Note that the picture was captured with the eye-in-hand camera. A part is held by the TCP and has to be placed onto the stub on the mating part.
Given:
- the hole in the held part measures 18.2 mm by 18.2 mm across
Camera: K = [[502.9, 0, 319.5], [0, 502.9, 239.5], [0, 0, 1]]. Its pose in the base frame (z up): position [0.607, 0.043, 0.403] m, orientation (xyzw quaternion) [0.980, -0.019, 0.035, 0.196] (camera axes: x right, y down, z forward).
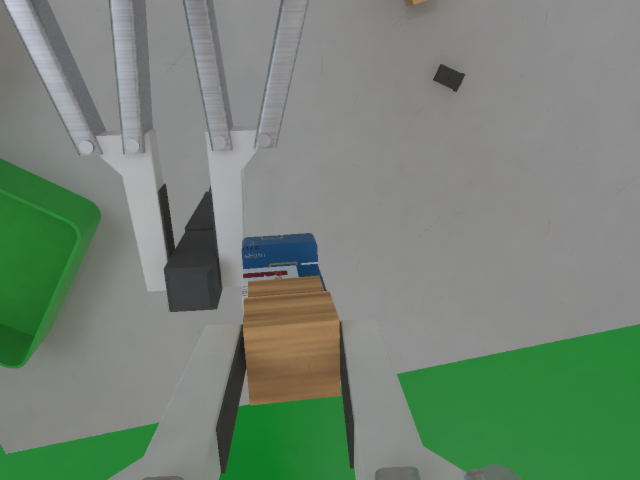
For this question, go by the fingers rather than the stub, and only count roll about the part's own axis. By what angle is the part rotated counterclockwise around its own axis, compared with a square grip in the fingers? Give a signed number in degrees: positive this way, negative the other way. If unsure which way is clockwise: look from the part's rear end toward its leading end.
0.0
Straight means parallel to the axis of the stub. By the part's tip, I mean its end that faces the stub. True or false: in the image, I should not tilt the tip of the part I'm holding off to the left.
True
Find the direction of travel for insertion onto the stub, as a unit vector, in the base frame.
[0.01, -0.06, -1.00]
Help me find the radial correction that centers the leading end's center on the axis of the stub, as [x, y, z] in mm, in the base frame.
[-32.4, -7.6, 0.2]
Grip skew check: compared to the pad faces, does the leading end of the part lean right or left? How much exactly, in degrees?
Left, 6.1 degrees
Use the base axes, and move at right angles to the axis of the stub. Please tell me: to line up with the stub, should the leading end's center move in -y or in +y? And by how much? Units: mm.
-y, 7.6 mm
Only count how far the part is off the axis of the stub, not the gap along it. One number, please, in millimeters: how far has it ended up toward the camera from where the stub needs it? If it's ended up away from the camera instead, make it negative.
+16.4 mm
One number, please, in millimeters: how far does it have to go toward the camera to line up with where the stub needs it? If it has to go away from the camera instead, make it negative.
-16.4 mm
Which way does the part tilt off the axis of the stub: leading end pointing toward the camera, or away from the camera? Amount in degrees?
Away, 0.9 degrees
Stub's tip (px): x=189, y=291
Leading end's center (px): x=280, y=268
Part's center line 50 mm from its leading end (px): x=290, y=341
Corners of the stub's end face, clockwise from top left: x=168, y=275, x=206, y=273, x=210, y=307, x=173, y=309
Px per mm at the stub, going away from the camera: 2.5
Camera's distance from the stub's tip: 18.5 cm
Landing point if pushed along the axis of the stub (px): x=280, y=267
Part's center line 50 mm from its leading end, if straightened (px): x=278, y=342
